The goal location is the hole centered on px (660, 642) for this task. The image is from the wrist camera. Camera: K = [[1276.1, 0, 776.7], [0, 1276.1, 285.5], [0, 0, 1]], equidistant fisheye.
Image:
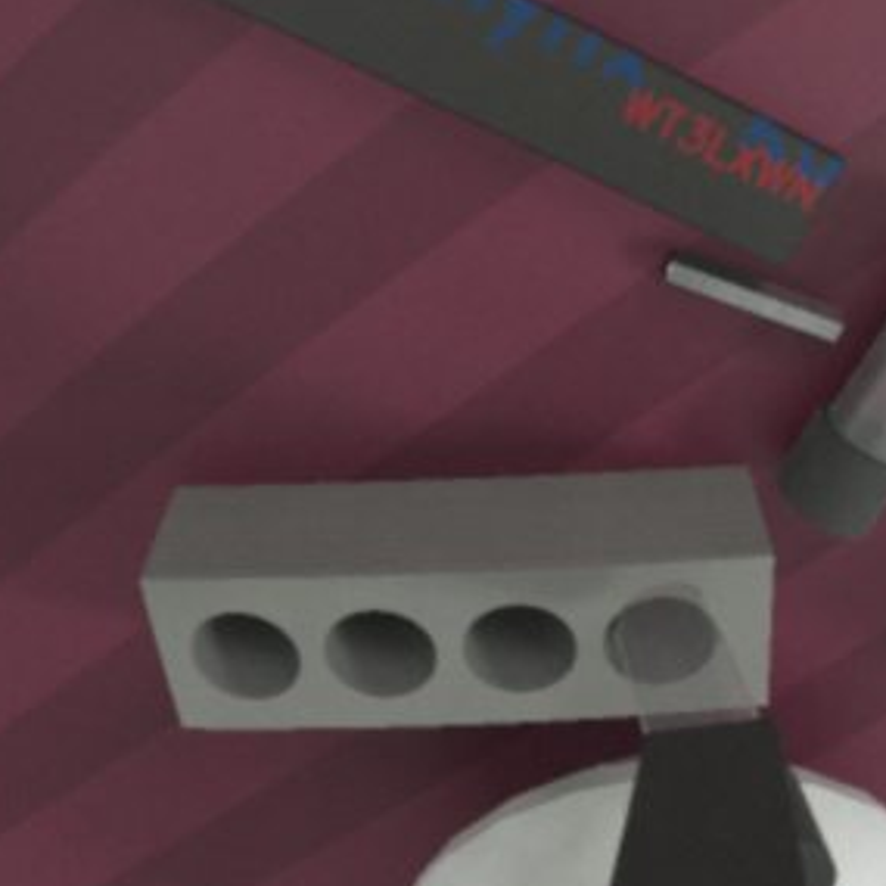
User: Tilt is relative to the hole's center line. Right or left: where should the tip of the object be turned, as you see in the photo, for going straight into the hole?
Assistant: right

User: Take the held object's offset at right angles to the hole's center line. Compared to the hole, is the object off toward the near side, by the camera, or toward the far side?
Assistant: Toward the near side, 12 mm.

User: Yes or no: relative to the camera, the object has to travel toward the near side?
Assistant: No
